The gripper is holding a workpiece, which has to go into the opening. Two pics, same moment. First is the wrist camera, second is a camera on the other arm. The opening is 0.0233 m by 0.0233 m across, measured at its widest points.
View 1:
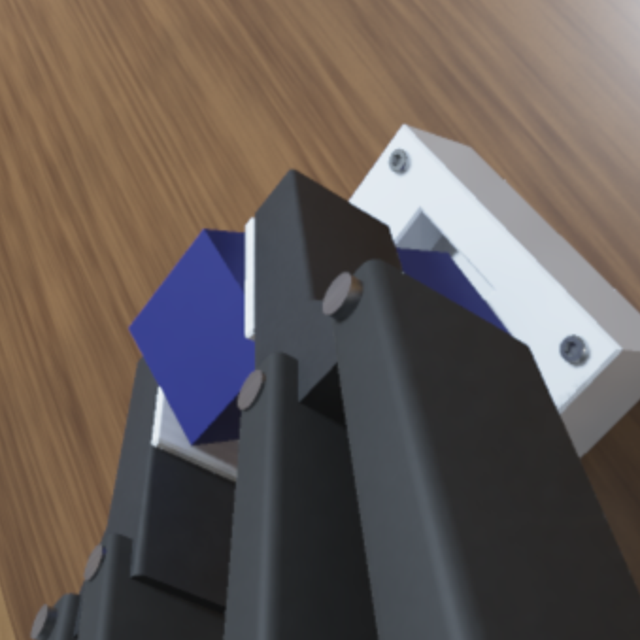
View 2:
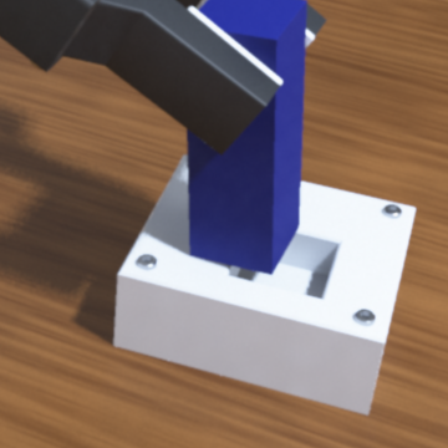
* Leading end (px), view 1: [443, 332]
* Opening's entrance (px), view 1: [418, 293]
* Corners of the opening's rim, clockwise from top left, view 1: [420, 209], [491, 289], [416, 379], [353, 297]
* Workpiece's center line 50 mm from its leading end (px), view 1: [260, 336]
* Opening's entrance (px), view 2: [284, 257]
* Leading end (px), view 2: [245, 241]
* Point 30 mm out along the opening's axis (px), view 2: [300, 156]
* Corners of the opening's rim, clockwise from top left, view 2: [250, 219], [339, 241], [322, 297], [227, 273]
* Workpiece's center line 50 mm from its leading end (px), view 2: [246, 63]
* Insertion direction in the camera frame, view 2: [-0.06, 0.84, 0.53]
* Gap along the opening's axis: 1 mm
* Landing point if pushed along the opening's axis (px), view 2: [244, 245]
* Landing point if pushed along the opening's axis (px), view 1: [447, 333]
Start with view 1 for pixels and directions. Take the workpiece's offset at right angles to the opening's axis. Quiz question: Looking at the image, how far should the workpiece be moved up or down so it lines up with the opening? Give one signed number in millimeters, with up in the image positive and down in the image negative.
+7 mm
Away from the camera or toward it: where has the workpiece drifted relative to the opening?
Toward it
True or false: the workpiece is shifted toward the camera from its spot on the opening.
True
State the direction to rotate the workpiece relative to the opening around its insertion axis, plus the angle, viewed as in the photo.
counterclockwise, 6°
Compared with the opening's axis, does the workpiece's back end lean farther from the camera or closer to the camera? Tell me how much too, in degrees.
Closer, 4°
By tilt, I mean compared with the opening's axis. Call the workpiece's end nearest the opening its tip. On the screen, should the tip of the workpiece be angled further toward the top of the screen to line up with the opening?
No
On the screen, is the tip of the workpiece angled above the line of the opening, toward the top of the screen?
Yes
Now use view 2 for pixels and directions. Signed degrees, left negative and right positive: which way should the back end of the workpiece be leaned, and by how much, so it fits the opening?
+6°
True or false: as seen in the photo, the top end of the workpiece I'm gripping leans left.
True
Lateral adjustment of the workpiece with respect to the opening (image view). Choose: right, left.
Right
